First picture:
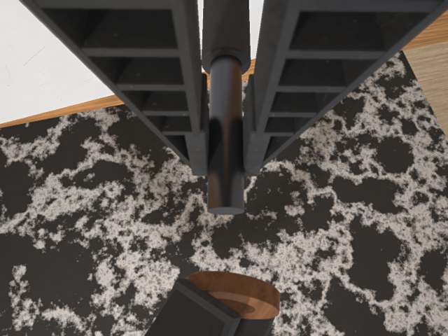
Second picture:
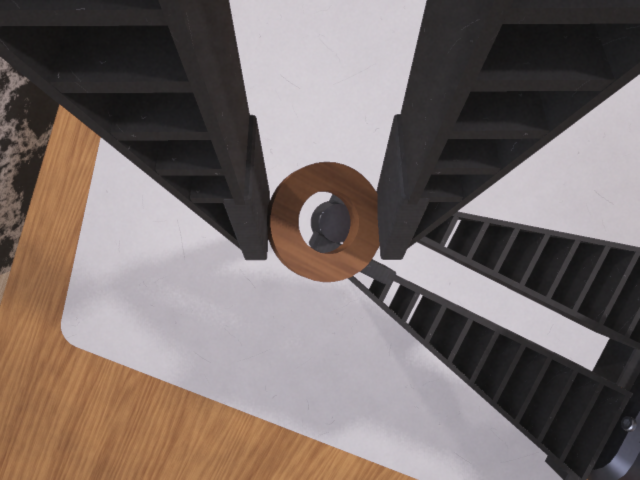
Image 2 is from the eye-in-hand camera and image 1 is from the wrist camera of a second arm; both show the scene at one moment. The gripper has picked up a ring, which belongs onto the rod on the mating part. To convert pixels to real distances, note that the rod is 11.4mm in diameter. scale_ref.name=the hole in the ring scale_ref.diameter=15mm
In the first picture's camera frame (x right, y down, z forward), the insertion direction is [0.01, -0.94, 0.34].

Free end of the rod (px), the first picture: (225, 211)
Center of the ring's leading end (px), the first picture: (232, 287)
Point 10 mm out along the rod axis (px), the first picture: (225, 244)
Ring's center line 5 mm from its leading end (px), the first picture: (229, 305)
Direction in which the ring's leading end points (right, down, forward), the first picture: [0.16, -0.80, 0.58]
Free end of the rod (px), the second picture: (339, 223)
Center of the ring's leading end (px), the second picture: (322, 222)
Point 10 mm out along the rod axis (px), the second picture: (341, 223)
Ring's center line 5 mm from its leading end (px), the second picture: (329, 222)
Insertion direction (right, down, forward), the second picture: [0.00, -0.04, 1.00]
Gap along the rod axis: 22.0 mm
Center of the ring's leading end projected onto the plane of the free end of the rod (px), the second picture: (321, 222)
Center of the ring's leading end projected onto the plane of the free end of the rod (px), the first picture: (231, 214)

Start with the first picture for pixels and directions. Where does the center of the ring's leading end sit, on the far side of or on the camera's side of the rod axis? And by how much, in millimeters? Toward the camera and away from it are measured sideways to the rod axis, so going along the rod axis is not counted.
Far side, 5.0 mm

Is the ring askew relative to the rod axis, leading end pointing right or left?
Right

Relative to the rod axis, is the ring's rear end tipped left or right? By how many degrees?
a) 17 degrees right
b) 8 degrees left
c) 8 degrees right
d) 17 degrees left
b

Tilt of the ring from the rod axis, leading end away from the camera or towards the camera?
Away

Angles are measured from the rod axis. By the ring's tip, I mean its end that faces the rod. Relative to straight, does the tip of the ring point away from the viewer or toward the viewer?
away
